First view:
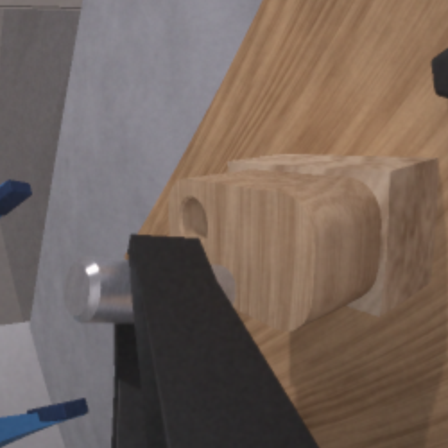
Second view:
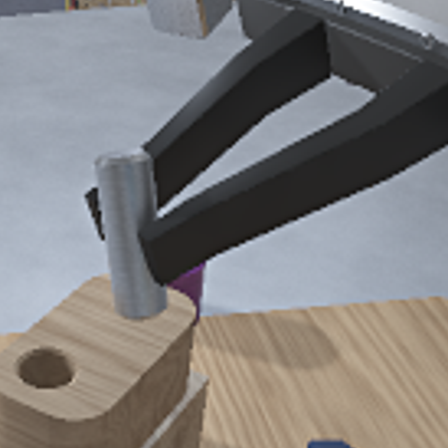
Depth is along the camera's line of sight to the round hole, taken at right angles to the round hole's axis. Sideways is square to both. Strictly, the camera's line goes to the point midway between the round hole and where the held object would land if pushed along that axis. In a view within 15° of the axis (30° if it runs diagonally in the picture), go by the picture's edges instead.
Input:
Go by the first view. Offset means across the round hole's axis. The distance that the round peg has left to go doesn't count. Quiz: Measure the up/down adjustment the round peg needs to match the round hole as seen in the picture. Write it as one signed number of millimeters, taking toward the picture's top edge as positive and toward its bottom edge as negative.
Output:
+21.3 mm
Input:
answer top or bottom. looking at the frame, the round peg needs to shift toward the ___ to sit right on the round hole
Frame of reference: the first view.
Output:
top
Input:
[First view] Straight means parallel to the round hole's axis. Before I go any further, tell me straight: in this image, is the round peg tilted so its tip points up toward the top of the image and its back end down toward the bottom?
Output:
No
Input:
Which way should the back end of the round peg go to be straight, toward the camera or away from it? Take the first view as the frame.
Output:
Away from the camera, by 13°.
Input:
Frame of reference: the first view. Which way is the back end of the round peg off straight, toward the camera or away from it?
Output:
Toward the camera, by 13°.
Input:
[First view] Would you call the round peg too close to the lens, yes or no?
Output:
Yes
